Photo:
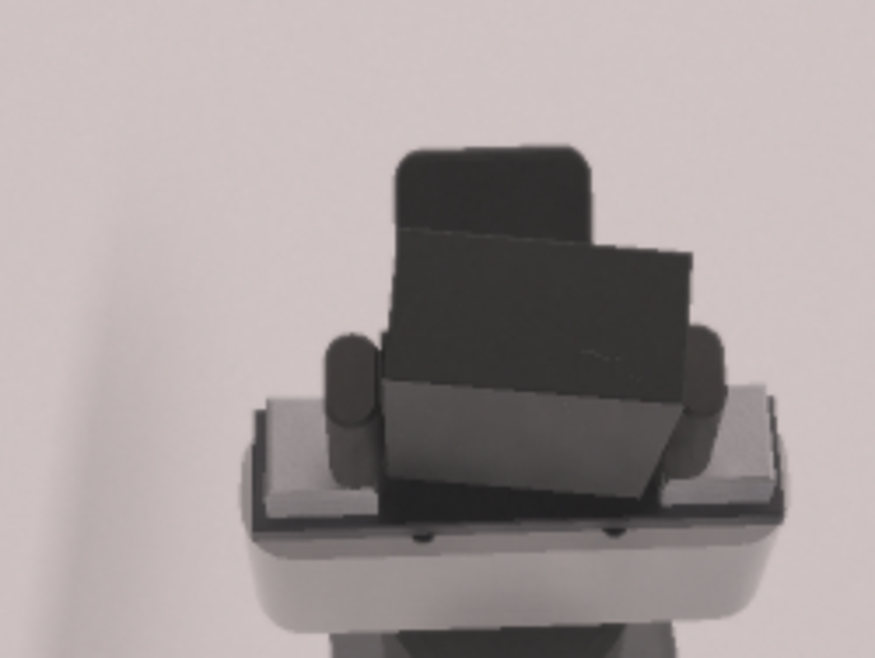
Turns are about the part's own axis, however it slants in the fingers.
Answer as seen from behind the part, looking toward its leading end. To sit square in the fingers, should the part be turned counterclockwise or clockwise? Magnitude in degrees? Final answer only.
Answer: Clockwise, 6.4°
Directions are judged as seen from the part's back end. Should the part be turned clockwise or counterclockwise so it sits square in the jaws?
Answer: Clockwise
